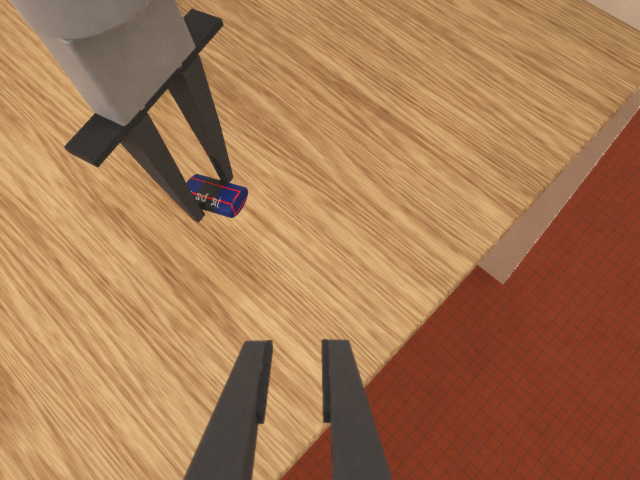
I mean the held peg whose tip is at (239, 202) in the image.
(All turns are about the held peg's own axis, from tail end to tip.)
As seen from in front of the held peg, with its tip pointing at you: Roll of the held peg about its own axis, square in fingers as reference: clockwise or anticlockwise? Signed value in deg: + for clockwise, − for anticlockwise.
9
